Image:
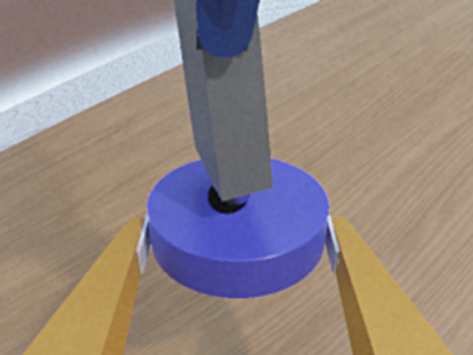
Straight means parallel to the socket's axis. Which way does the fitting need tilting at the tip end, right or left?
Left

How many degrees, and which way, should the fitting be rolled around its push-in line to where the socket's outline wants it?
16.7° clockwise.

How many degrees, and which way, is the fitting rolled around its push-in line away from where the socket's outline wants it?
16.7° counterclockwise.

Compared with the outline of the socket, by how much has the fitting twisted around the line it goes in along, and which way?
Anticlockwise, 16.7°.

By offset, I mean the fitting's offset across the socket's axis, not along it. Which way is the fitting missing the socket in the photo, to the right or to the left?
It's missing it to the right.

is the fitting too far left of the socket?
no

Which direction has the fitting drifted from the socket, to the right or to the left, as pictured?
It has drifted to the right.

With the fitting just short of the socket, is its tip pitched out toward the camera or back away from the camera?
Out toward the camera

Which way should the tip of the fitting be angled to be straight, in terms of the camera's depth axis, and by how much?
Away from the camera, 2.5°
